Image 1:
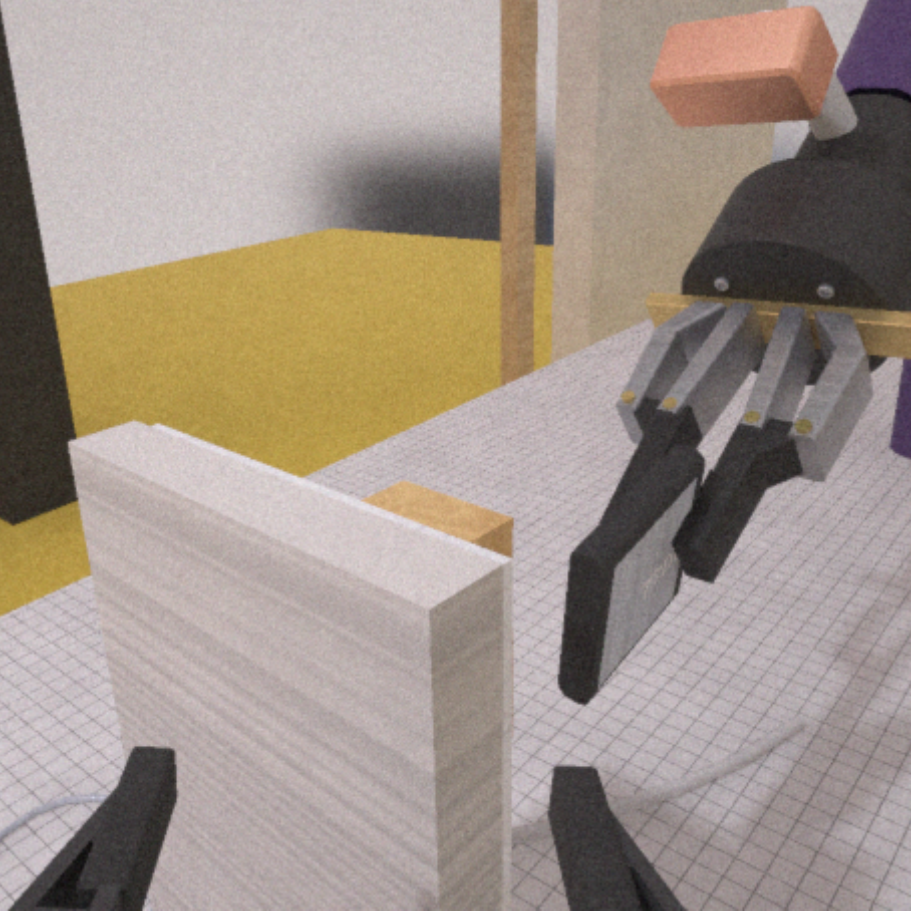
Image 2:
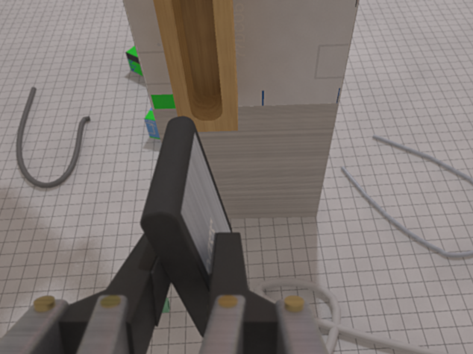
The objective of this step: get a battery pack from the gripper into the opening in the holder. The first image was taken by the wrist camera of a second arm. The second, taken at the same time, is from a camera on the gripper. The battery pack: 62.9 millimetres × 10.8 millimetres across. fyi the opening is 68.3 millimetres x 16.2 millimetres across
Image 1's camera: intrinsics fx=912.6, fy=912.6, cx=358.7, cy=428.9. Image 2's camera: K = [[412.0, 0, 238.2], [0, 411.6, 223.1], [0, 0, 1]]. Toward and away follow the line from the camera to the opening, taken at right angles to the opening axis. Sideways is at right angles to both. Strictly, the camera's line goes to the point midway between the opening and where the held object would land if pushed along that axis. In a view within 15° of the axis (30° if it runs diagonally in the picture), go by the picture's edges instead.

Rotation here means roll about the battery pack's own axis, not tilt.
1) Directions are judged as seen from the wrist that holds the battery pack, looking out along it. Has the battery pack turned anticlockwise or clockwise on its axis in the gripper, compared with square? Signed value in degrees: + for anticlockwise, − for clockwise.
14.0
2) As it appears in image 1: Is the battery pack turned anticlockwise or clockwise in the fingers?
Clockwise
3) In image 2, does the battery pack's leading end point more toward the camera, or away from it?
Away
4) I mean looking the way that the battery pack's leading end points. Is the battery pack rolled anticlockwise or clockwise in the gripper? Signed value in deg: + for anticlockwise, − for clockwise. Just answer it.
14.0
